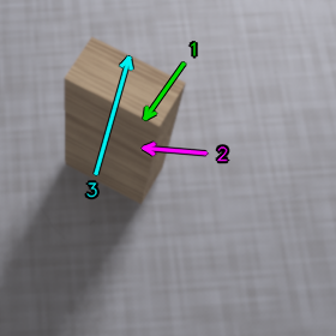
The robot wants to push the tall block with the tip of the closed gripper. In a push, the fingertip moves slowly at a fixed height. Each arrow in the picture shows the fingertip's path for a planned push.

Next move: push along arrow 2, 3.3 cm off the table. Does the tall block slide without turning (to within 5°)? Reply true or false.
true
